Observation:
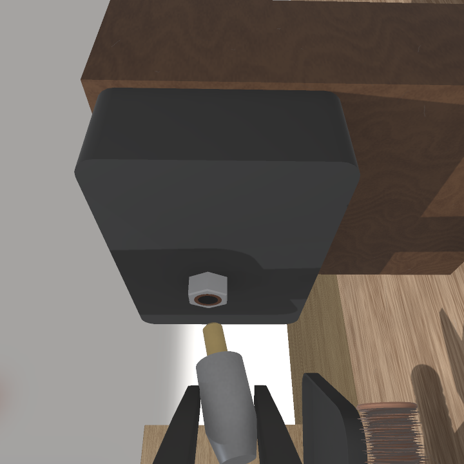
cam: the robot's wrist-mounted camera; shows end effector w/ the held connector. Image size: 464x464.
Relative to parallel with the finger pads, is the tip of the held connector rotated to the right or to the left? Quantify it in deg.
11.4 deg left
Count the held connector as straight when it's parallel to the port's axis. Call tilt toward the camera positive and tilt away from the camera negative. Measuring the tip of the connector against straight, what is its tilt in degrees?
-10.9°
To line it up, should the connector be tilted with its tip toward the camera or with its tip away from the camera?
Tilt it 10.9° with its tip toward the camera.
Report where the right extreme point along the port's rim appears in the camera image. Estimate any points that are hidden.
(218, 300)
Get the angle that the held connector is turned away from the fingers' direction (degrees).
37.1
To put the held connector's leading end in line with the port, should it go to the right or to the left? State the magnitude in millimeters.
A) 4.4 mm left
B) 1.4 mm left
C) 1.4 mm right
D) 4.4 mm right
B
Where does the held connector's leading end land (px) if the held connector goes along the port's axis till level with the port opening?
(212, 298)
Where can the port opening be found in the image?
(207, 299)
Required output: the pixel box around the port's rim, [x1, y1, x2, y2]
[197, 295, 217, 304]
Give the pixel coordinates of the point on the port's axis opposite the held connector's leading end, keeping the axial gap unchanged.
(207, 327)
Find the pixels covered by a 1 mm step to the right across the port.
3.5
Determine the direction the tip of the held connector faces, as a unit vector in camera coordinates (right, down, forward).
[-0.21, -0.69, 0.69]
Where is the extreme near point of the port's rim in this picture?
(208, 295)
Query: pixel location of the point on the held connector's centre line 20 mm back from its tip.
(226, 398)
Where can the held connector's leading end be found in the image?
(212, 326)
